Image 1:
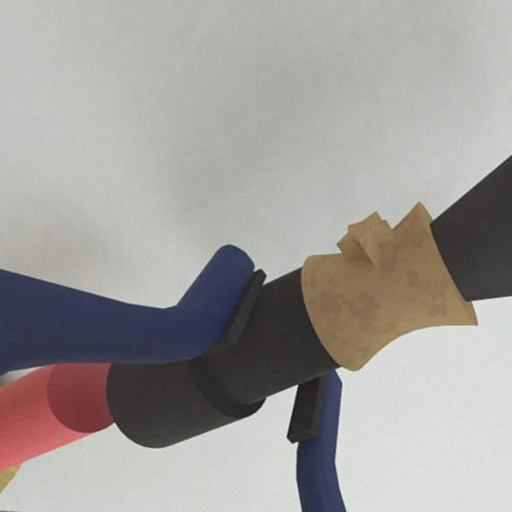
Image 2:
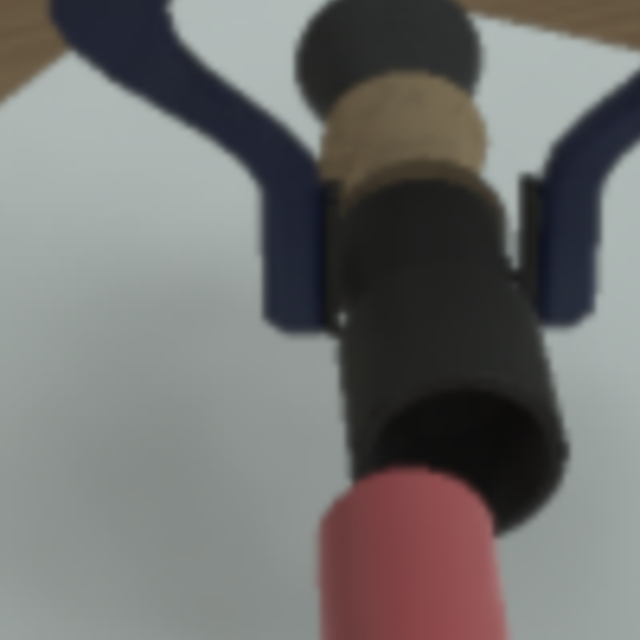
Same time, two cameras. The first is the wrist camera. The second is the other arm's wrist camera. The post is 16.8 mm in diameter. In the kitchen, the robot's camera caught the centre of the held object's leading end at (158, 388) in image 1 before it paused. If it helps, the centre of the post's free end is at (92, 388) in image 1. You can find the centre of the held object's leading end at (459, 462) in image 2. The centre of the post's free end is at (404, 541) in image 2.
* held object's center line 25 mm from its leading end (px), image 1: (257, 345)
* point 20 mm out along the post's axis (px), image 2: (391, 418)
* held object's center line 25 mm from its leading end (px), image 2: (434, 320)
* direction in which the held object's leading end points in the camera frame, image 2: [-0.01, 0.58, -0.81]
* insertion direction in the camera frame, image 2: [-0.03, 0.57, -0.82]
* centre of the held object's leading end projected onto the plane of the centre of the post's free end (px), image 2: (470, 540)
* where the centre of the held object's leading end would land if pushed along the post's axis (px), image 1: (114, 407)

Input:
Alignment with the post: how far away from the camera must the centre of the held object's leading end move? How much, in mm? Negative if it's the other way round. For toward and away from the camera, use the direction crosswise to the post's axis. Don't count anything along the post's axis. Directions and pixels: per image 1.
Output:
-3.1

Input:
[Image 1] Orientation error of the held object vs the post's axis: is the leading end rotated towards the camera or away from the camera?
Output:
away
